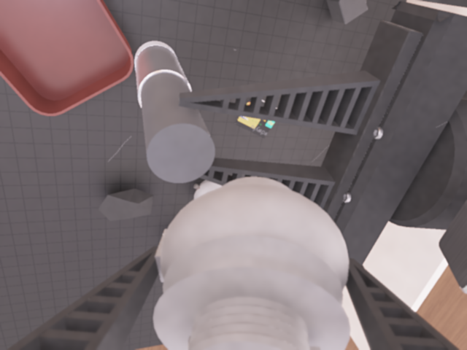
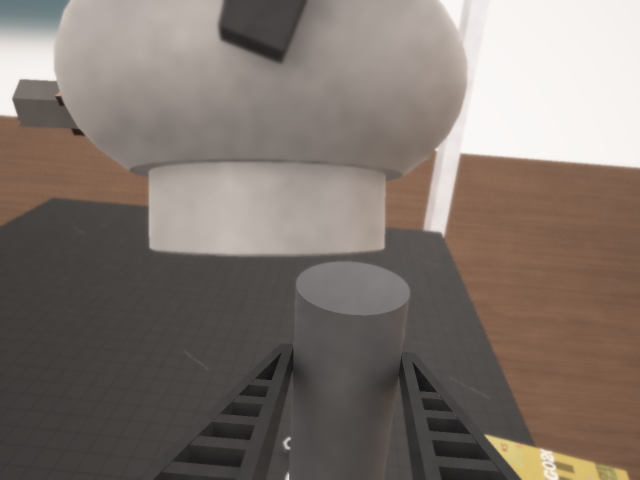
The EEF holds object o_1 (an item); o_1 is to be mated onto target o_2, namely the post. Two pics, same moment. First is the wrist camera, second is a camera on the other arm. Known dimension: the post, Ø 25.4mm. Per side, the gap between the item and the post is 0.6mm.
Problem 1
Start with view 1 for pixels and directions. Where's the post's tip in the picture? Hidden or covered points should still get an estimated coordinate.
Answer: x=181, y=154
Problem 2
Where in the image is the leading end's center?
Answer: x=254, y=215
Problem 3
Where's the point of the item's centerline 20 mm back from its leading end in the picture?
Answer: x=252, y=255
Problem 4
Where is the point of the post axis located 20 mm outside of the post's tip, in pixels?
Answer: x=190, y=184
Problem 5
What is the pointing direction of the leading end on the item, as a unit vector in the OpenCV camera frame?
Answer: [0.08, -0.55, 0.83]
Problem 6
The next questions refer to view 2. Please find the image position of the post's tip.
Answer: x=352, y=285
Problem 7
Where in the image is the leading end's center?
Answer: x=270, y=247
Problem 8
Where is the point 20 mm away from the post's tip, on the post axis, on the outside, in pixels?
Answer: x=360, y=199
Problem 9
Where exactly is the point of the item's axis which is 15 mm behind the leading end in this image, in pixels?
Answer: x=270, y=151
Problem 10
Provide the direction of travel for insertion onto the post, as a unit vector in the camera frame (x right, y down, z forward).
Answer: [-0.05, 0.93, 0.37]
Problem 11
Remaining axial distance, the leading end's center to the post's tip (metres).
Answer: 0.0190 m
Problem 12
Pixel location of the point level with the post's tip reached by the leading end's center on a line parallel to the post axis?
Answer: x=268, y=349
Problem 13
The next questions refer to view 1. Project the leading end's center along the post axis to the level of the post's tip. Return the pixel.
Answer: x=240, y=186
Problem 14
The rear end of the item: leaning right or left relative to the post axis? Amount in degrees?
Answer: 19° left
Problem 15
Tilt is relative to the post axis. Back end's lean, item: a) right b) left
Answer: b
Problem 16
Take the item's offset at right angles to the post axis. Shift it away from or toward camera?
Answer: Toward
